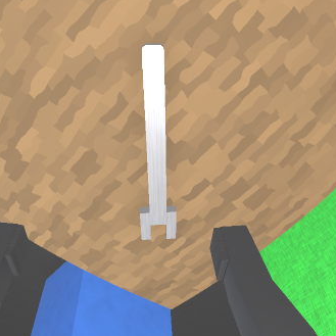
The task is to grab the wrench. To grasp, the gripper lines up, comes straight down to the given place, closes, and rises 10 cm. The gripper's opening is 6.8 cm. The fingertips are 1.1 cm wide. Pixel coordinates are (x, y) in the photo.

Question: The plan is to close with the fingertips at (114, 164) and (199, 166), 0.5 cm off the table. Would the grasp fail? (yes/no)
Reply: no
